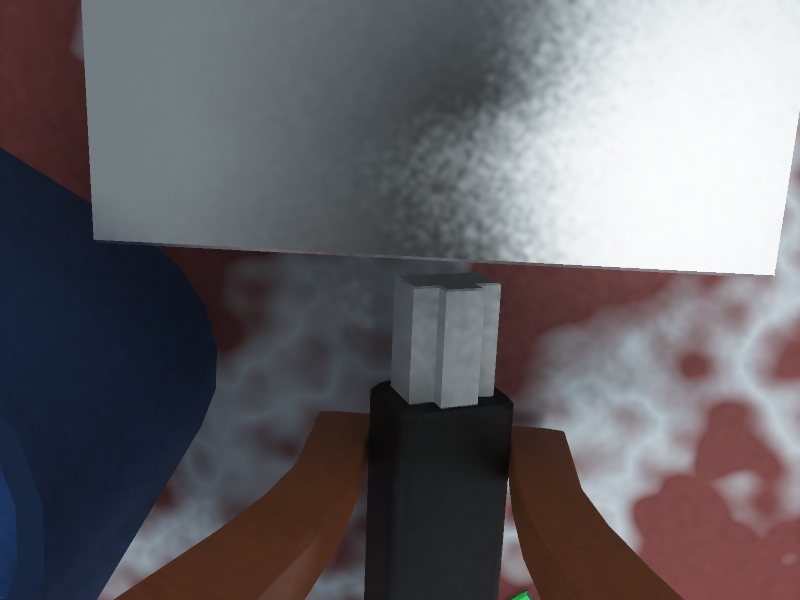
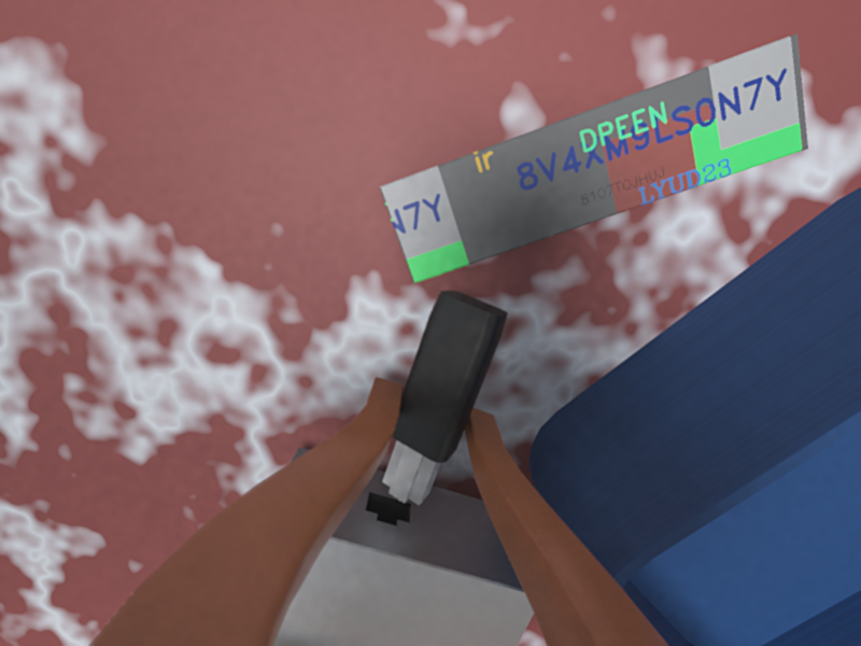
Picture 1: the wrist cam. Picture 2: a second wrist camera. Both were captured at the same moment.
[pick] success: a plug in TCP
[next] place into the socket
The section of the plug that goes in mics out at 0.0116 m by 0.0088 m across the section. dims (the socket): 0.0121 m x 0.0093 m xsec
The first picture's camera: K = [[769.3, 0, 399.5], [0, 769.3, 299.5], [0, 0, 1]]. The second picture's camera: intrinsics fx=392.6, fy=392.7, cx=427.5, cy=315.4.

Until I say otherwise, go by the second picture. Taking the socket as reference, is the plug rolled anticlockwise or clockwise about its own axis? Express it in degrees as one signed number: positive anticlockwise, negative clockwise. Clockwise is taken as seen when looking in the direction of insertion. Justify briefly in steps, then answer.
Across its tip, its midline runs from (388, 477) to (424, 499)
Matched to the socket, that would run from (385, 482) to (426, 493)
So it's rolled about 25° clockwise
Answer: -25
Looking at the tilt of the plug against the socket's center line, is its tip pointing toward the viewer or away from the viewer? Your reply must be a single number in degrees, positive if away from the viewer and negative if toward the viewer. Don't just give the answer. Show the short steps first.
Tip at (405, 488)
50 mm back along its center line: (468, 318)
If it were straight, that would be at (468, 318)
The difference has a component of 0.5 px away from the viewer
At about 0.89 px/mm, that's 0.5 / 0.89 = 0.6 mm
Its back end leans asin(0.6 / 50) = 1° that way, so its tip points toward the viewer
Answer: -1
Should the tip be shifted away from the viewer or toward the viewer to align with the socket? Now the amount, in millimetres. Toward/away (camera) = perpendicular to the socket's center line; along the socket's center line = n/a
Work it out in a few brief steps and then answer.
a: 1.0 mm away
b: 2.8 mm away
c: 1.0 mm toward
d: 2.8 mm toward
The second picture: tip at (405, 488), socket at (389, 507)
The first picture: tip at (447, 279), socket at (473, 241)
Let g be the gap along the axis, d the offset away from the second picture's camera, and s the offset to the right in the second picture
s ≈ 2.5 mm
In the second picture it looks 5.8 mm out along the axis: 0.77 g + 0.64 d - 0.01 s = 5.8
In the first picture it looks 4.8 mm out along the axis: 0.99 g - 0.15 d + 0.03 s = 4.8
Solving: g = 5.2 mm, d = 2.8 mm
Answer: d
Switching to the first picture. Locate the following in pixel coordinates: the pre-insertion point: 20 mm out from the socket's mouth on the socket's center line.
(464, 399)
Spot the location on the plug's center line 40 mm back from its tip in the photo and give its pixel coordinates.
(432, 564)
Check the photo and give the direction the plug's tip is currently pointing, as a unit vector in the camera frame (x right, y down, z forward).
[0.04, -0.97, -0.24]
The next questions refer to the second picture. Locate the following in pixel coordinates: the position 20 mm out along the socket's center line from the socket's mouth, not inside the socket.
(411, 444)
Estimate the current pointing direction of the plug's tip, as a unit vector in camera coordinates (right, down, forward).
[-0.32, 0.92, 0.23]
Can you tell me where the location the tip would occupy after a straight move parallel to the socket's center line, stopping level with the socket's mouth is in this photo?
(400, 503)
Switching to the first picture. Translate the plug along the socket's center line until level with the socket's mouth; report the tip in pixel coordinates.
(449, 237)
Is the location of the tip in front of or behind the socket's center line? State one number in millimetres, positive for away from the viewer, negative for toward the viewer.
+2.3
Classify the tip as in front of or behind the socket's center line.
behind
